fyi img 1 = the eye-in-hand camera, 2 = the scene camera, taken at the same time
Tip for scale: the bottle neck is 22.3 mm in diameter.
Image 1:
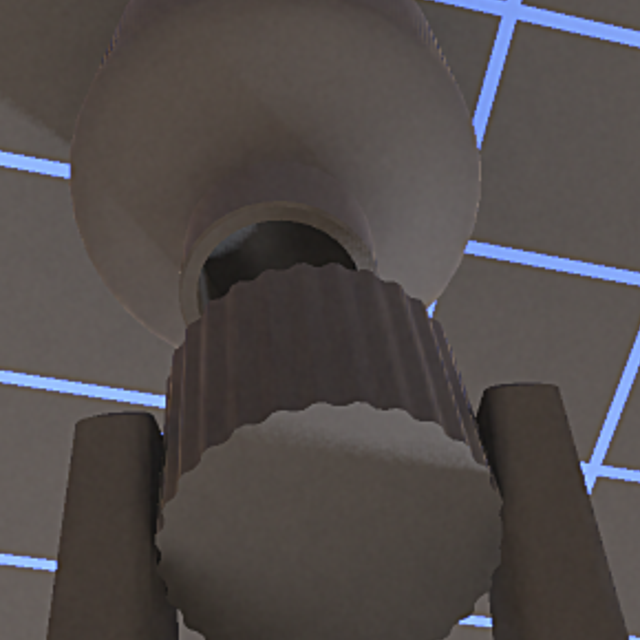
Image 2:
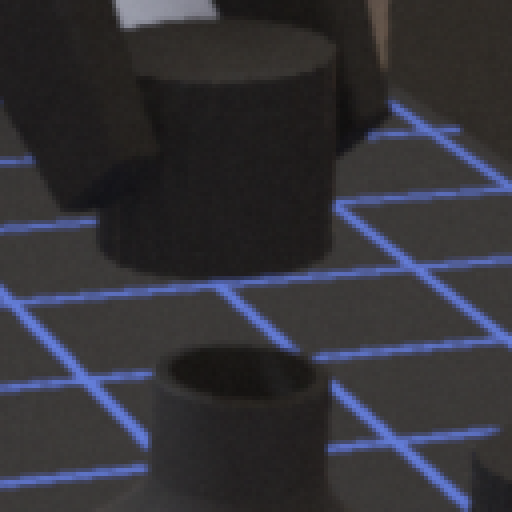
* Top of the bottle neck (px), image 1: (280, 297)
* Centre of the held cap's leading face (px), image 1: (313, 393)
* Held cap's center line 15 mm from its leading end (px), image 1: (325, 482)
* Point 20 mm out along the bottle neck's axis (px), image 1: (282, 388)
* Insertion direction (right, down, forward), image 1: [-0.08, -0.48, 0.87]
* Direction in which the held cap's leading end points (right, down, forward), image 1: [-0.12, -0.50, 0.86]
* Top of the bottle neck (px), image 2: (242, 372)
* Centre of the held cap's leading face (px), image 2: (215, 242)
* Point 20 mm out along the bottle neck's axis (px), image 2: (250, 217)
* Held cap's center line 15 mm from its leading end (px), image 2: (215, 124)
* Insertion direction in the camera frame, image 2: [-0.06, 0.95, 0.31]
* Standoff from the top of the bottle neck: 16.4 mm
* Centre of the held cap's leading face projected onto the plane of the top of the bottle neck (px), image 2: (208, 369)
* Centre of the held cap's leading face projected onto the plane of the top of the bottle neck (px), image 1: (309, 318)
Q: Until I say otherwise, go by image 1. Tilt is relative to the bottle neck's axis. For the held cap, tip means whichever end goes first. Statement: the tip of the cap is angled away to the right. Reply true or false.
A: false
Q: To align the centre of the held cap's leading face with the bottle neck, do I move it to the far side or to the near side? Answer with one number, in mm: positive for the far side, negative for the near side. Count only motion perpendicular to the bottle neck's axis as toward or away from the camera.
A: -2.8
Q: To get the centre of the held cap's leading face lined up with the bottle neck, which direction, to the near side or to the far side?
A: Near side
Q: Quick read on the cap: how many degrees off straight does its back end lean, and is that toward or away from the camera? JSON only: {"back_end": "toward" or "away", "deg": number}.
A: {"back_end": "away", "deg": 2}
